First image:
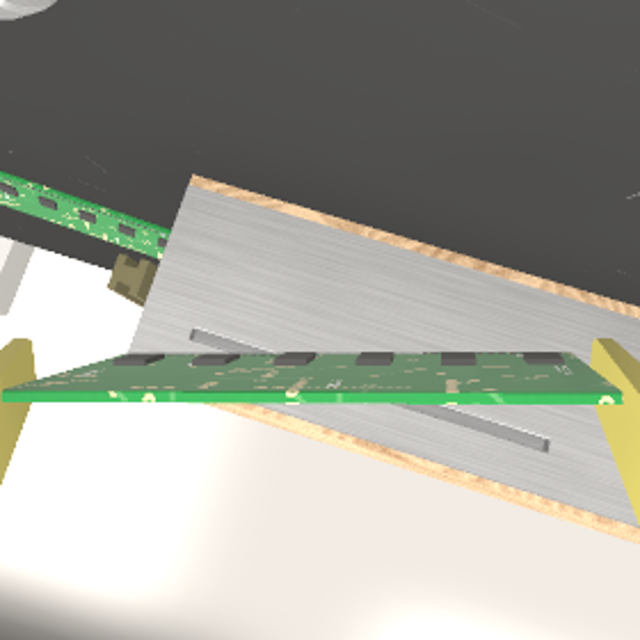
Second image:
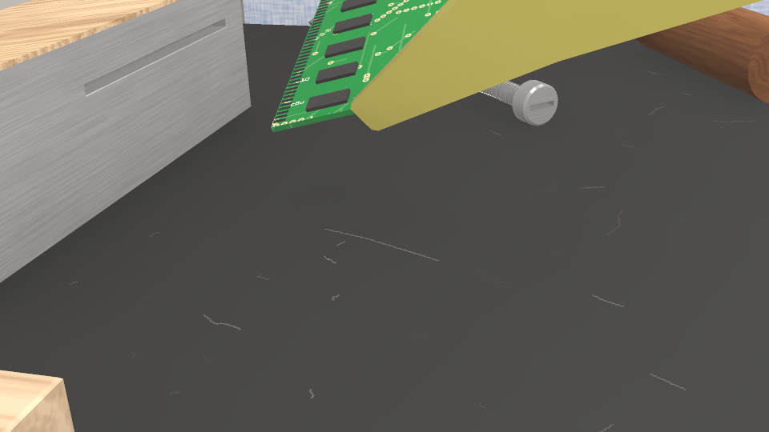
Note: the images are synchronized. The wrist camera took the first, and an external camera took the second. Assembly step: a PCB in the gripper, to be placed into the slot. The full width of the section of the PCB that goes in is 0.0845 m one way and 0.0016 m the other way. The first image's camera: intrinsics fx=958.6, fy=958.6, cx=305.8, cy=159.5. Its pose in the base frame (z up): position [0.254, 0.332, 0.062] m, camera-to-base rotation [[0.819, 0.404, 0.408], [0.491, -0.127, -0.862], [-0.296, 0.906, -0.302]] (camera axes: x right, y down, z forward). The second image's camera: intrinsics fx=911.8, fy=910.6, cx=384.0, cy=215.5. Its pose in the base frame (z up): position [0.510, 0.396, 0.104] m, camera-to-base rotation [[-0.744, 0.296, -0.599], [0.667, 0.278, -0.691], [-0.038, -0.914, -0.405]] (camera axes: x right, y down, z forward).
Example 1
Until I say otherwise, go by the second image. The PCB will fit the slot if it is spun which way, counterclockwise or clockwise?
clockwise
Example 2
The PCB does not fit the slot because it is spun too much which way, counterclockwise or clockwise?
counterclockwise
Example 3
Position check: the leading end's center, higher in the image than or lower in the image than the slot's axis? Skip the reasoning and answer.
Higher
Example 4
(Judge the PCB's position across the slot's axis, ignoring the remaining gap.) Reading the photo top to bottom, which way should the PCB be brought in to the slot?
Toward the bottom
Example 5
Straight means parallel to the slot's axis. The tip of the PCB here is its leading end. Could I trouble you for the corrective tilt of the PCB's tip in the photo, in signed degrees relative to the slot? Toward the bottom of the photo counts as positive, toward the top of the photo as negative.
-15°
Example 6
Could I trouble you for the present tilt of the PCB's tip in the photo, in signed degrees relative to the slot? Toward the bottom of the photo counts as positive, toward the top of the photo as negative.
+15°
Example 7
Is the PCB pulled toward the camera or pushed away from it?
pushed
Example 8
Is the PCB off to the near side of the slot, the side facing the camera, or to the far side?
far
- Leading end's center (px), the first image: (340, 356)
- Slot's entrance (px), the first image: (366, 388)
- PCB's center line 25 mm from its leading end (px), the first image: (323, 372)
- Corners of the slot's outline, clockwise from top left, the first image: (196, 328), (546, 438), (544, 451), (192, 340)
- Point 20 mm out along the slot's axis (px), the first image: (371, 379)
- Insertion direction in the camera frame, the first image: [0.01, 0.32, 0.95]
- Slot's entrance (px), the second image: (165, 51)
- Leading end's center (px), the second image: (302, 50)
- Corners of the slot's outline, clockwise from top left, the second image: (86, 84), (224, 18), (225, 27), (88, 94)
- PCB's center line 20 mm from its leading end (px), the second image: (363, 34)
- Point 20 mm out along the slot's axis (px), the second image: (224, 54)
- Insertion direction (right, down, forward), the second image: [-0.96, -0.08, 0.28]
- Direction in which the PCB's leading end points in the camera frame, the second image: [-0.93, 0.17, 0.31]
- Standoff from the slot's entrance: 42.5 mm
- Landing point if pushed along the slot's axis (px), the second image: (176, 45)
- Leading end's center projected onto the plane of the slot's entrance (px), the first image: (335, 379)
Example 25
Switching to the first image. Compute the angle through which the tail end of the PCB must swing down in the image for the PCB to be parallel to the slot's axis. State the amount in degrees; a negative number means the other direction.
-13
